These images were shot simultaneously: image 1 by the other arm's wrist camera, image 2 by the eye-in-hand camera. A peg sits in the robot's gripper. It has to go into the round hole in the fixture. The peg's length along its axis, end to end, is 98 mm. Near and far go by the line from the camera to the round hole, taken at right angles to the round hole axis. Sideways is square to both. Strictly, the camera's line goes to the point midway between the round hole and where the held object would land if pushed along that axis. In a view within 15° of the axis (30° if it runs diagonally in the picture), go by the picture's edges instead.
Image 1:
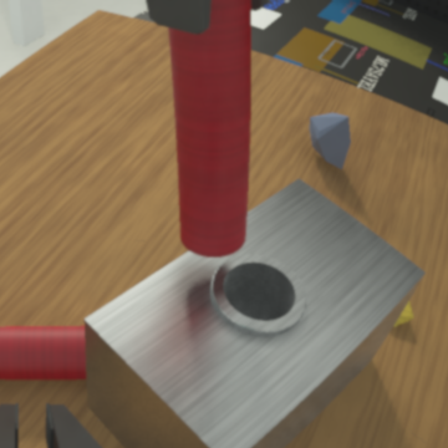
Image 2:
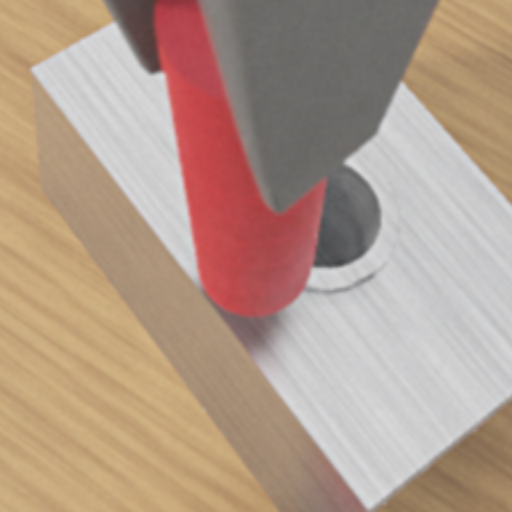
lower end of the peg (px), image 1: [212, 235]
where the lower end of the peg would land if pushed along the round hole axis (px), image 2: [248, 279]
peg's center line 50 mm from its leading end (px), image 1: [212, 95]
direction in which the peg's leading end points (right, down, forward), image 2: [0.00, 0.36, 0.93]
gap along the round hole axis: 10.2 mm
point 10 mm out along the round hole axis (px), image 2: [330, 190]
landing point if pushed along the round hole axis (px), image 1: [208, 257]

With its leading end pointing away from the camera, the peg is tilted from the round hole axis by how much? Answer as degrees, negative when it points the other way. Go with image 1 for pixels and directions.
-4.4

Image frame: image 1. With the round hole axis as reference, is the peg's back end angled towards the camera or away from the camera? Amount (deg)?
away, 4.4°
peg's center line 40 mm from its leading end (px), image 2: [254, 188]
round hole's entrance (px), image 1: [259, 290]
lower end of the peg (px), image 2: [254, 259]

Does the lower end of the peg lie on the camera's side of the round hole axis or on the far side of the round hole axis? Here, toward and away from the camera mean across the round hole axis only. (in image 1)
far side

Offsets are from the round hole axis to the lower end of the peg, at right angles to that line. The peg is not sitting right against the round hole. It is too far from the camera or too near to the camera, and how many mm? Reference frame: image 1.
Too far from the camera, by 8.4 mm.
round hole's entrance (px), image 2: [321, 212]

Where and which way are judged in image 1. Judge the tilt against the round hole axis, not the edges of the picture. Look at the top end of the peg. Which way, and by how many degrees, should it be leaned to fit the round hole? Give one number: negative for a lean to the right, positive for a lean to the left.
-8.1°
